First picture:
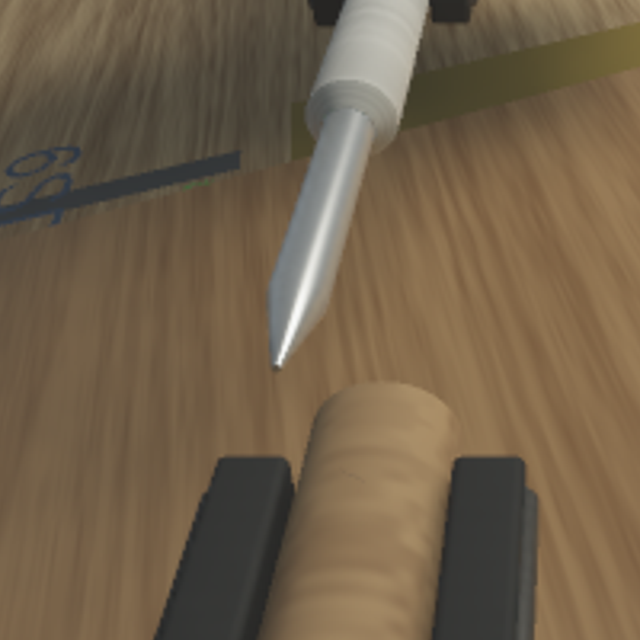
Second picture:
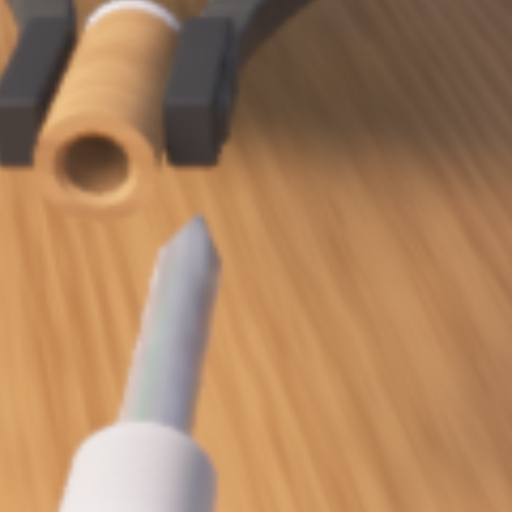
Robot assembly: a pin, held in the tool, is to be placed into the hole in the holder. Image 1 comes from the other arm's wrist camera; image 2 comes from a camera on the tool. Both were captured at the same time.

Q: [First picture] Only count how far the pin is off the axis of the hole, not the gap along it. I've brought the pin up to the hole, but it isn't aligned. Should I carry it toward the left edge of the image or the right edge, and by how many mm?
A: The right edge, 9 mm
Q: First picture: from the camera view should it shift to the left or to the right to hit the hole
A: to the right
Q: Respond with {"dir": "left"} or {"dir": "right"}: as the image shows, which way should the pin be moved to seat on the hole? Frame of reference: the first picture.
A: {"dir": "right"}
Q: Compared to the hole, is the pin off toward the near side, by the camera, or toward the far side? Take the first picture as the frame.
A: Toward the far side, 3 mm.
